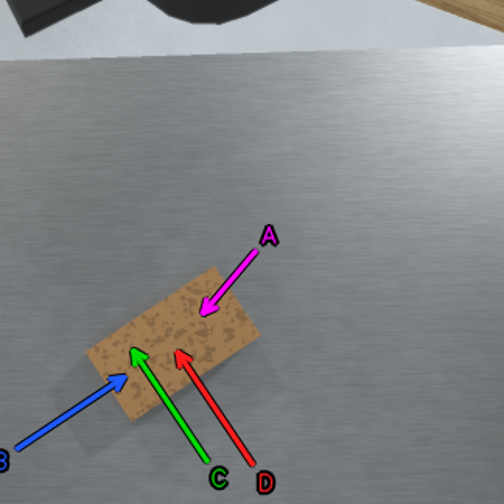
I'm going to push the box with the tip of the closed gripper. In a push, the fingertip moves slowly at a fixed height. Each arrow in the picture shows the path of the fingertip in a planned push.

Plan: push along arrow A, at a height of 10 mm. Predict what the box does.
It slides along with almost no turn.
